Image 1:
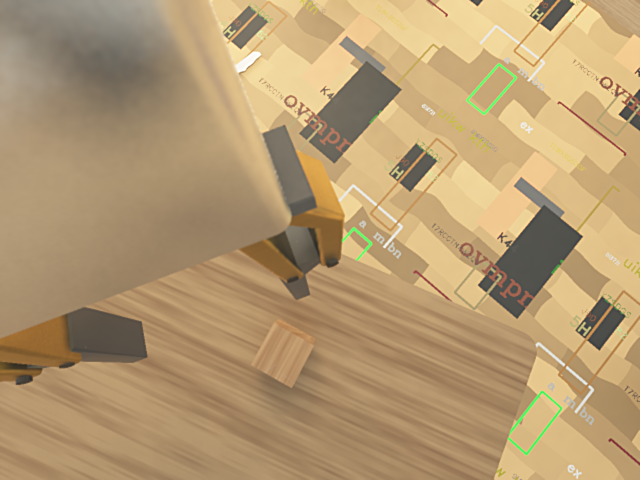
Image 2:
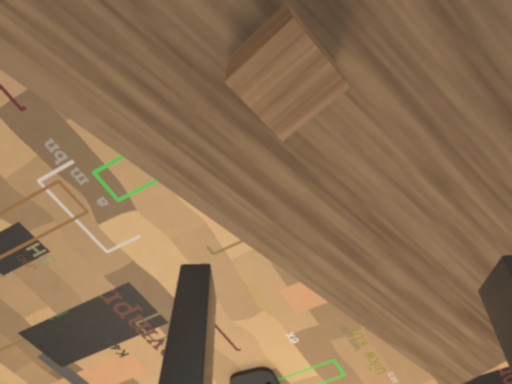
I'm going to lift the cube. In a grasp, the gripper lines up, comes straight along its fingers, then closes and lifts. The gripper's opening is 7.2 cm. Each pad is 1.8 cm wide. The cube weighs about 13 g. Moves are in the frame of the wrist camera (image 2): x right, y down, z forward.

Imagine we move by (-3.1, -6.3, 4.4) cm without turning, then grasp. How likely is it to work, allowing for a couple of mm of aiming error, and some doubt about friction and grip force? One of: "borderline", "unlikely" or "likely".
borderline

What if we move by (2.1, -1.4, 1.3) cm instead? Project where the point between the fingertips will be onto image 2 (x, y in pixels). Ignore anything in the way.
(414, 220)

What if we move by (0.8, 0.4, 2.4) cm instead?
(359, 275)

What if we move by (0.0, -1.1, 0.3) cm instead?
(349, 237)

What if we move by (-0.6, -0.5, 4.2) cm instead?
(308, 242)

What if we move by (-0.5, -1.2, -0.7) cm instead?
(336, 234)

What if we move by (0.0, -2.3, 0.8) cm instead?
(344, 191)

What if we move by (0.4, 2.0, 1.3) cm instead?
(354, 337)

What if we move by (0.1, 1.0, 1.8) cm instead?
(339, 300)
